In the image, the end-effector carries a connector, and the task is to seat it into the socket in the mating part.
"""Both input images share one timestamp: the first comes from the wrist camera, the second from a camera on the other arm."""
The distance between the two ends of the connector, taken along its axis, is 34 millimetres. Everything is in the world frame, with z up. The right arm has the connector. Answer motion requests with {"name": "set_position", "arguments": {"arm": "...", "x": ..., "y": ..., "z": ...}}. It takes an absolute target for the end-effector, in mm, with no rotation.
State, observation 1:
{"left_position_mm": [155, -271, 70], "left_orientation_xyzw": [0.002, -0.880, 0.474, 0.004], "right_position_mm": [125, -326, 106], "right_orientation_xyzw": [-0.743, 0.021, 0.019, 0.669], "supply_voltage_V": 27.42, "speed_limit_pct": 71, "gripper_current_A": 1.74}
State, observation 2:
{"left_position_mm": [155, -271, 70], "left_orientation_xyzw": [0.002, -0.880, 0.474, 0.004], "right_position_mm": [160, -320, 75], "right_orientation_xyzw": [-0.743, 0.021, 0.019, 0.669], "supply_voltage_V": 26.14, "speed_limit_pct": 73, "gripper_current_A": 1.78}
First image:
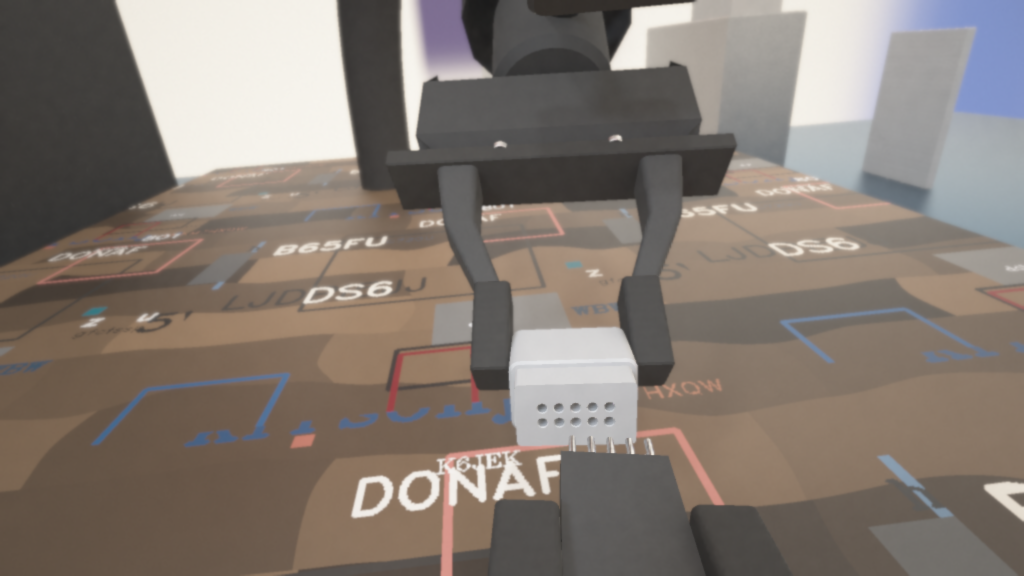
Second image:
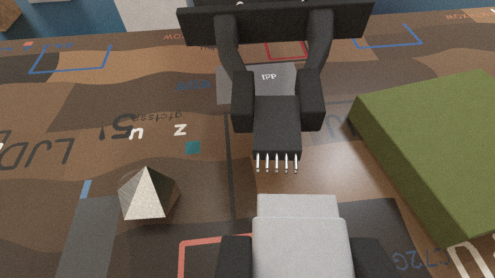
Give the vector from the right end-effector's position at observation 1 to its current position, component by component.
[35, 6, -31]
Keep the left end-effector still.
{"name": "set_position", "arguments": {"arm": "left", "x": 155, "y": -271, "z": 70}}
